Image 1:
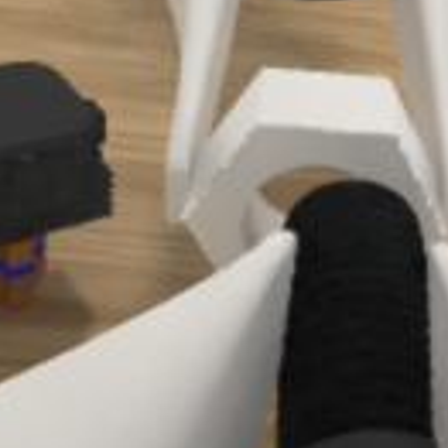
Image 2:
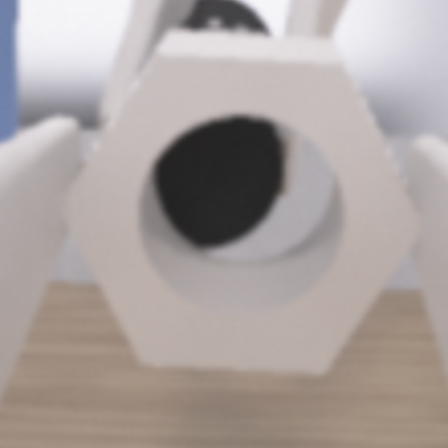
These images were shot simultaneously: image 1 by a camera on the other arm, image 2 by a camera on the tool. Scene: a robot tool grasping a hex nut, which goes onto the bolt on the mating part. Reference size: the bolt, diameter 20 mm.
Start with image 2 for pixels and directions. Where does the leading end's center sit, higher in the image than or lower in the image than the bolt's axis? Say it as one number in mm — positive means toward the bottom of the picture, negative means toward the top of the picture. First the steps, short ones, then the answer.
Leading end at [243, 173], bolt at [201, 170]
Gap along the axis ≈ 0.7 mm
Pushed straight on, it lands at [243, 171]
Its miss has a component of 1.7 px toward the bottom of the picture
Scale that way ≈ 8.56 px/mm
Offset = 1.7 / 8.56 = 0.2 mm
Final answer: 0.2
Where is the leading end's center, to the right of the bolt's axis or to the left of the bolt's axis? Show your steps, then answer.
Leading end at [243, 173], bolt at [201, 170]
Gap along the axis ≈ 0.7 mm
Pushed straight on, it lands at [243, 171]
Its miss has a component of 42.2 px to the right
Scale that way ≈ 8.71 px/mm
Offset = 42.2 / 8.71 = 4.8 mm
Final answer: Right
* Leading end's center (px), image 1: [315, 229]
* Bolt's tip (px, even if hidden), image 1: [350, 234]
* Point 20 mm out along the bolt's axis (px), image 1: [345, 158]
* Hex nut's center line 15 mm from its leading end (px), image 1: [316, 173]
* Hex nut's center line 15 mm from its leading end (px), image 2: [241, 210]
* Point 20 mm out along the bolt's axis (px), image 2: [196, 217]
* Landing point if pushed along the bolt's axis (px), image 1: [316, 232]
